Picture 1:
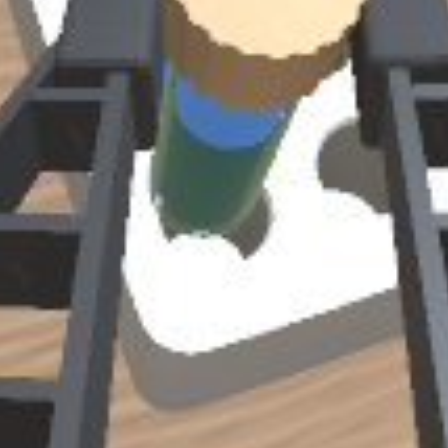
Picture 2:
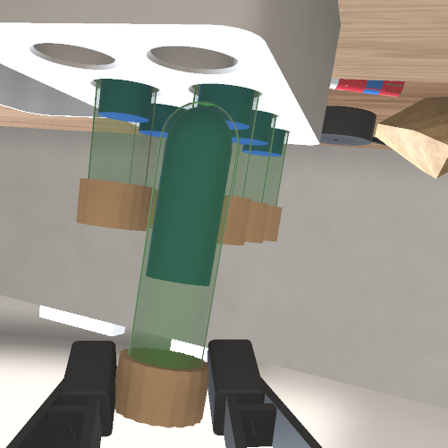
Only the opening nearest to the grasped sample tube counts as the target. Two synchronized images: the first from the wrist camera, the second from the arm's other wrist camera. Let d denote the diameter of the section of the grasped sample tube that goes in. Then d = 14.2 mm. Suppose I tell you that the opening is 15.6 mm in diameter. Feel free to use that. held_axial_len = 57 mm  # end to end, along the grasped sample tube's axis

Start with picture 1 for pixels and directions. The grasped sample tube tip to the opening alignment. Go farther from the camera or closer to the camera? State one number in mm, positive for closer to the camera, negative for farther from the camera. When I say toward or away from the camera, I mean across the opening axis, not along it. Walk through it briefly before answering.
Picture 1: tip at [197, 201], opening at [215, 213]
Picture 2: tip at [205, 103], opening at [193, 61]
Let g be the gap along the axis, d the offset away from picture 1's camera, and s the offset to the right in picture 1
s ≈ -2.7 mm
In picture 1 it looks 1.1 mm out along the axis: 0.41 g + 0.91 d + 0.02 s = 1.1
In picture 2 it looks 6.5 mm out along the axis: 0.97 g + 0.24 d - 0.05 s = 6.5
Solving: g = 7.0 mm, d = -1.9 mm
Answer: -1.9

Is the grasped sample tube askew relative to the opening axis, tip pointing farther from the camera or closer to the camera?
Farther

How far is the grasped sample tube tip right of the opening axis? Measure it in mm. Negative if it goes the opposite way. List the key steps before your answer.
Tip at [197, 201], opening at [215, 213]
Gap along the axis ≈ 7.0 mm
Pushed straight in, it lands at [193, 222]
Its miss has a component of 19.4 px left
Scale that way ≈ 7.2 px/mm
Offset = 19.4 / 7.2 = 2.7 mm
Answer: -2.7
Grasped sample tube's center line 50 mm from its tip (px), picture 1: [255, 11]
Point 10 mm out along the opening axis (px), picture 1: [222, 183]
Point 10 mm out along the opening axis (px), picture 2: [186, 120]
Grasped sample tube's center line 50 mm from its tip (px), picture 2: [162, 374]
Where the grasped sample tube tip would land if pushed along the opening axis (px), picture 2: [211, 61]

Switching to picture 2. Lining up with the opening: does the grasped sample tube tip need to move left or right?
Left
